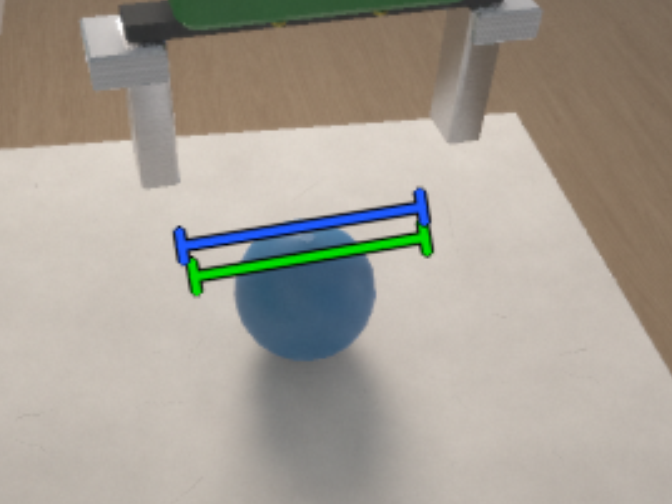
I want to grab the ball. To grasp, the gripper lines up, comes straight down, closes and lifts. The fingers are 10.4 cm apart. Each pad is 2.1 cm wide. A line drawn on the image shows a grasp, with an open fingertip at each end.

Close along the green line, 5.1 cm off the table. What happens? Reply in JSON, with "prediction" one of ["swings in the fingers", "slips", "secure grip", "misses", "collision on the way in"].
{"prediction": "slips"}
